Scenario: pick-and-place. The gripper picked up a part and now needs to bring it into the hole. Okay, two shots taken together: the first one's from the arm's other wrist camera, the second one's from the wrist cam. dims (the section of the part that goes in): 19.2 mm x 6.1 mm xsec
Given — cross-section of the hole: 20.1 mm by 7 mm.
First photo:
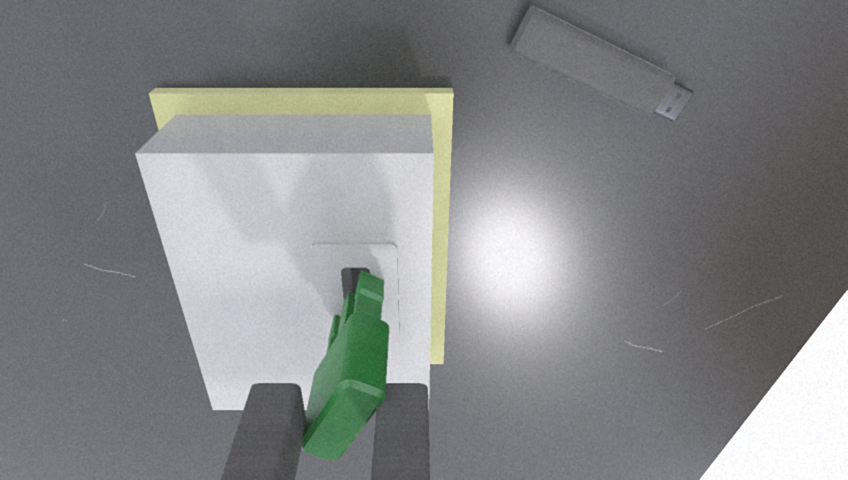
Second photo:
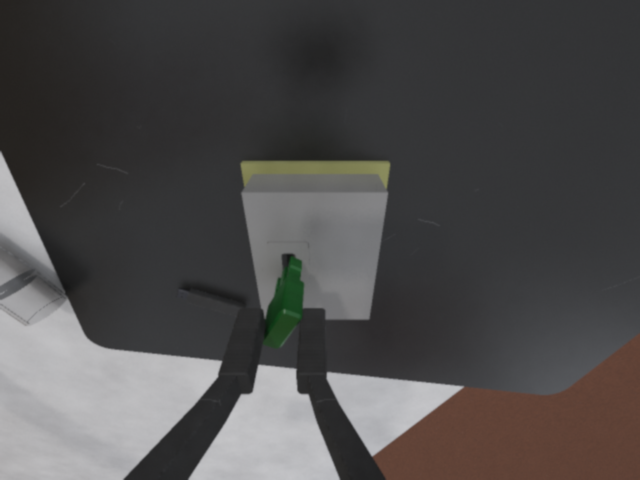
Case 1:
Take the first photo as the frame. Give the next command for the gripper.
Twist the part 29° anticlockwise, as seen from its back end. Then guide it straight in.

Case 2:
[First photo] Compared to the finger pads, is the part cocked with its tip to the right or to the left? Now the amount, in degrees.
0°

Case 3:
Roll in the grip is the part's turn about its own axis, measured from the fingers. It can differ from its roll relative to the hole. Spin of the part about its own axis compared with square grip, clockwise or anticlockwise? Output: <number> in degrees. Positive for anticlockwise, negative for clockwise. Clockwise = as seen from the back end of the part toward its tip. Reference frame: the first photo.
-29
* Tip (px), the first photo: [358, 300]
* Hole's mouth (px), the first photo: [357, 300]
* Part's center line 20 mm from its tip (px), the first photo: [349, 359]
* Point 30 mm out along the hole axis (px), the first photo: [344, 395]
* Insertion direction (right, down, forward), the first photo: [0.00, -0.55, 0.84]
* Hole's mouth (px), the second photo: [289, 269]
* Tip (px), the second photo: [289, 270]
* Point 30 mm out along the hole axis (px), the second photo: [282, 316]
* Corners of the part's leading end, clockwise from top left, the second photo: [291, 256], [302, 260], [287, 283], [277, 279]
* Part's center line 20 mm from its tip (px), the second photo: [285, 299]
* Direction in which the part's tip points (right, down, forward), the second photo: [0.00, -0.55, 0.84]
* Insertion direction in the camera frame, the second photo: [0.00, -0.55, 0.84]
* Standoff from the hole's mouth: 0.1 mm
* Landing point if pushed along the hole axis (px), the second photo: [289, 270]
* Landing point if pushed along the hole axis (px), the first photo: [358, 299]

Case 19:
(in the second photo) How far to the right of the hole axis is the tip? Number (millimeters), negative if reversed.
0.0

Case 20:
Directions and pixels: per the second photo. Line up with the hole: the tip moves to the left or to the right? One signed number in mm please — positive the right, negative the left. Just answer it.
0.0
